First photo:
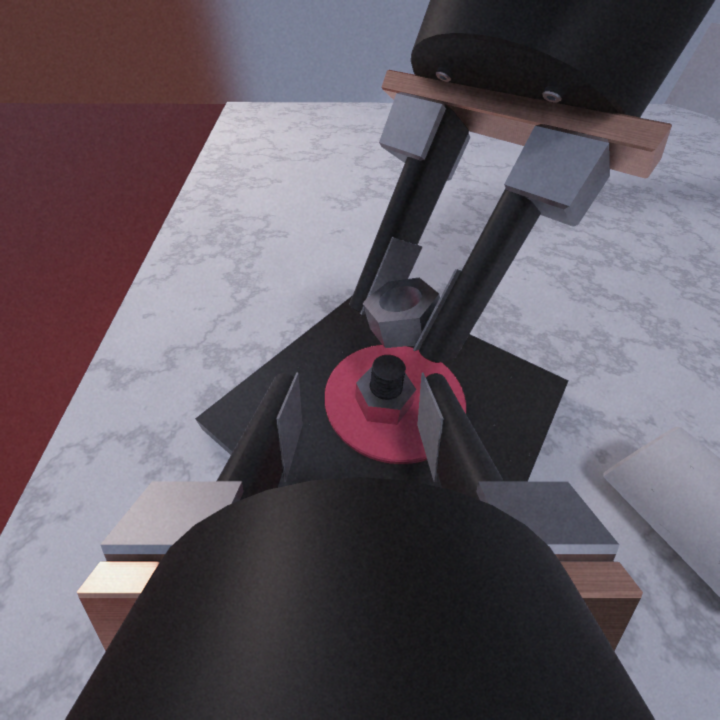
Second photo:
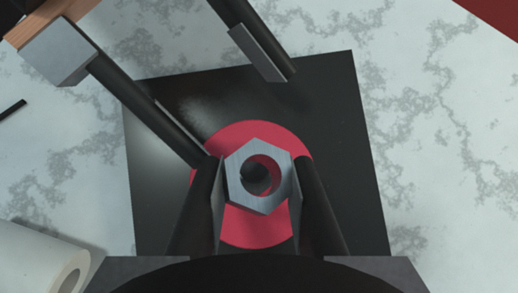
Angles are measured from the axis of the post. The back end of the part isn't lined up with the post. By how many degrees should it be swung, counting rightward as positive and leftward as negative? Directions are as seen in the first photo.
+16°
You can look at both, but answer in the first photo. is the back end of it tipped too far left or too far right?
left
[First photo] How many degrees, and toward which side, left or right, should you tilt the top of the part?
16 degrees, right
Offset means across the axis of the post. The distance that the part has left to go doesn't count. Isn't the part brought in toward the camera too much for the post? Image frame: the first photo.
No
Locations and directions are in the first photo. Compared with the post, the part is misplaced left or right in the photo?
Right
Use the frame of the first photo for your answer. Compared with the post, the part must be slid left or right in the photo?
Left
